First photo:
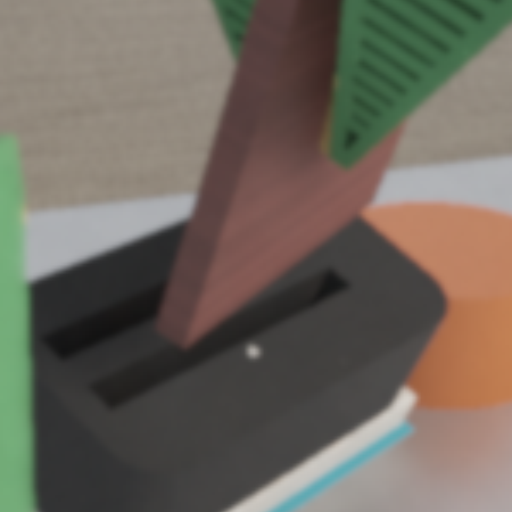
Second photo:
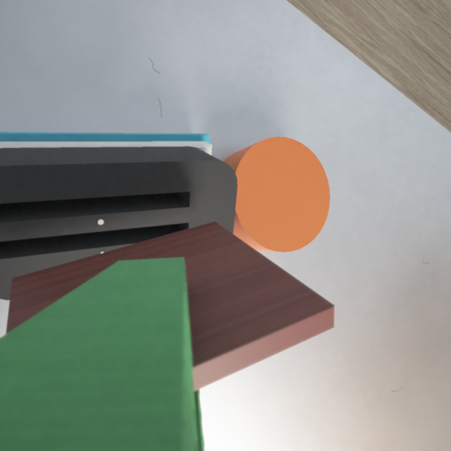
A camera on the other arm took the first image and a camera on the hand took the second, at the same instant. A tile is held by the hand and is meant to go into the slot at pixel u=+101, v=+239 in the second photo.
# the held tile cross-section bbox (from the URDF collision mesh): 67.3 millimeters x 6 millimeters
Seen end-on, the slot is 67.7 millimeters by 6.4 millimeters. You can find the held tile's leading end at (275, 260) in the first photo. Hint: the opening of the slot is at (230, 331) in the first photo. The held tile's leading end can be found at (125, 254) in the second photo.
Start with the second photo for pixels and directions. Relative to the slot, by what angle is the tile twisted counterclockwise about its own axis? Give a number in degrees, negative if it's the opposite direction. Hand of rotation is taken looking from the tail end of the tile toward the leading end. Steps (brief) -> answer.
Across its leading end, its midline runs from (15, 286) to (215, 228)
Matched to the slot, that would run from (11, 269) to (216, 242)
So it's rolled about 10° counterclockwise
Answer: 10

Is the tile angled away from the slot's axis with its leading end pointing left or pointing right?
left

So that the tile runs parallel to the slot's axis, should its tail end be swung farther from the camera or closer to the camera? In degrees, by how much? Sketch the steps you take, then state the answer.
Leading end at (125, 254)
50 mm back along its center line: (172, 337)
If it were straight, that would be at (171, 350)
The difference has a component of 10.9 px closer to the camera
At about 3.33 px/mm, that's 10.9 / 3.33 = 3.3 mm
Its tail end leans asin(3.3 / 50) = 4° that way, so its leading end points farther from the camera
Answer: farther, 4°

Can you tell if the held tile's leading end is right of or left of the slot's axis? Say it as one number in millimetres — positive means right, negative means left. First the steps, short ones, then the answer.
Leading end at (125, 254), slot at (101, 239)
Gap along the axis ≈ 15.7 mm
Pushed straight in, it lands at (117, 236)
Its miss has a component of 15.4 px right
Scale that way ≈ 2.83 px/mm
Offset = 15.4 / 2.83 = 5.4 mm
Answer: 5.4
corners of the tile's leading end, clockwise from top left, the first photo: (155, 329), (348, 188), (373, 203), (184, 348)
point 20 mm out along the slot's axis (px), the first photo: (265, 253)
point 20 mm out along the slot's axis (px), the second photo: (111, 264)
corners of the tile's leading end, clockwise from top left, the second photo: (12, 277), (214, 221), (216, 235), (18, 294)
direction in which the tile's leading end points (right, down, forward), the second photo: [-0.44, -0.30, 0.85]
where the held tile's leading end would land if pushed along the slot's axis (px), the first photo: (247, 320)

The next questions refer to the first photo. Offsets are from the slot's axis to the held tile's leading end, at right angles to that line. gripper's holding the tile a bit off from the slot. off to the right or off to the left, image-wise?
to the right

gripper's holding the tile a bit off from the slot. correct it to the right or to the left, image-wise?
to the left
